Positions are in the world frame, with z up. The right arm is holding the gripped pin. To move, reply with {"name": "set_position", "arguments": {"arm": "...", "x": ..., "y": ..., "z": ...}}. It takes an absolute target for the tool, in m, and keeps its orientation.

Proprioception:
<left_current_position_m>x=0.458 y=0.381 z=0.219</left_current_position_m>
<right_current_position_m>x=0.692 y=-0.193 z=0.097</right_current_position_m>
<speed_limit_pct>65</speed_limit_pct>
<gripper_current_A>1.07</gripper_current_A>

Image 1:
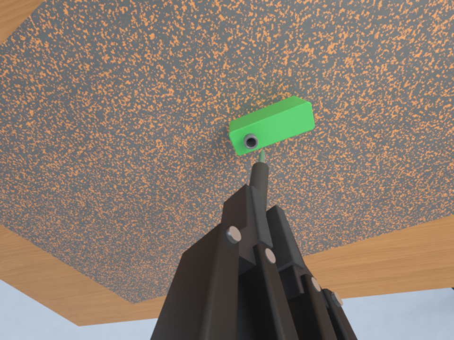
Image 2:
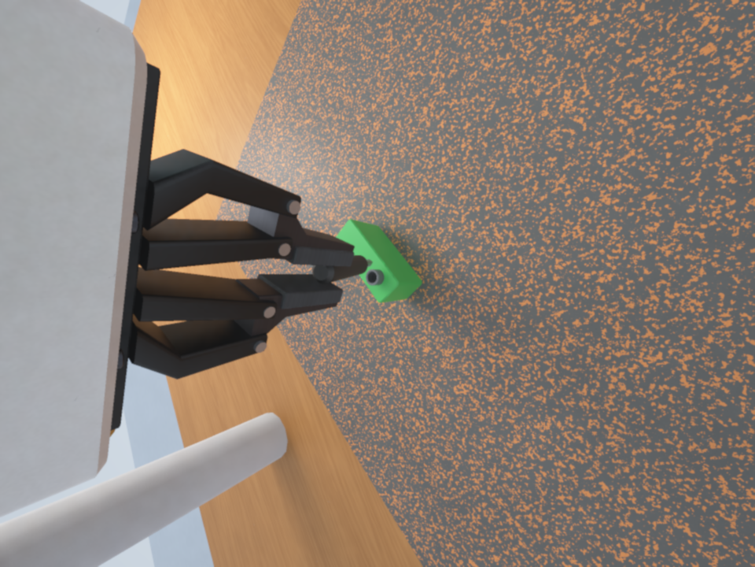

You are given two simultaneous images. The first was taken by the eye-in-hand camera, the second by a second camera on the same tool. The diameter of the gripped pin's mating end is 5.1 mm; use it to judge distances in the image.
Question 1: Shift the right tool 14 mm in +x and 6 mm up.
{"name": "set_position", "arguments": {"arm": "right", "x": 0.706, "y": -0.193, "z": 0.103}}
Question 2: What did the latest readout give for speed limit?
65%
